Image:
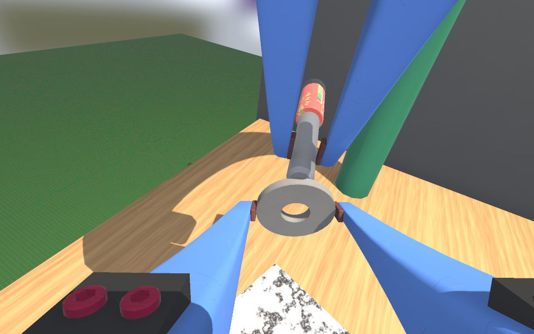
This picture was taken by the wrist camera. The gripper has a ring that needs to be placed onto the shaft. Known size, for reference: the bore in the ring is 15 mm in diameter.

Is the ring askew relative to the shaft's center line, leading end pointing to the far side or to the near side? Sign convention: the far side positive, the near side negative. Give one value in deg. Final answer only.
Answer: 0

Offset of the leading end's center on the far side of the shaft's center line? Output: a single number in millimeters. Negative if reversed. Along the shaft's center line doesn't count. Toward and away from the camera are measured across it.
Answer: 14.8

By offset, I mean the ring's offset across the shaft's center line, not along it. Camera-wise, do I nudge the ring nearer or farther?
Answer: nearer

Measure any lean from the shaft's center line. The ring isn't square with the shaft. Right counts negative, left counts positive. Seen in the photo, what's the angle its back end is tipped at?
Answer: -10°

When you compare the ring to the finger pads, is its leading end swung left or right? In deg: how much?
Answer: 0°

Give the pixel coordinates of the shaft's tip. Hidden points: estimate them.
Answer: [299, 180]

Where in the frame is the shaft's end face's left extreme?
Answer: [289, 178]

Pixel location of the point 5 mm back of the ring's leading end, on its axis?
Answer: [295, 212]

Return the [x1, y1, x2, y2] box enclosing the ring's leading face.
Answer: [256, 177, 333, 228]

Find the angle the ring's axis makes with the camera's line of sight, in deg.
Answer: 49

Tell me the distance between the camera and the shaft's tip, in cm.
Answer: 12.9 cm

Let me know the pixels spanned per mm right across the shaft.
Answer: 2.0

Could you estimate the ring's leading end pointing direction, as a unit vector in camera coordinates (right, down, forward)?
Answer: [0.01, -0.63, 0.77]

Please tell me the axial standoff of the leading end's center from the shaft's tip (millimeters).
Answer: 3.7

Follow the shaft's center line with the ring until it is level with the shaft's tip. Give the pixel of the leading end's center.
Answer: [295, 200]

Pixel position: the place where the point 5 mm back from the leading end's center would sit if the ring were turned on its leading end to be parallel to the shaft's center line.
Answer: [293, 212]

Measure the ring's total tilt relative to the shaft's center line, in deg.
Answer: 10
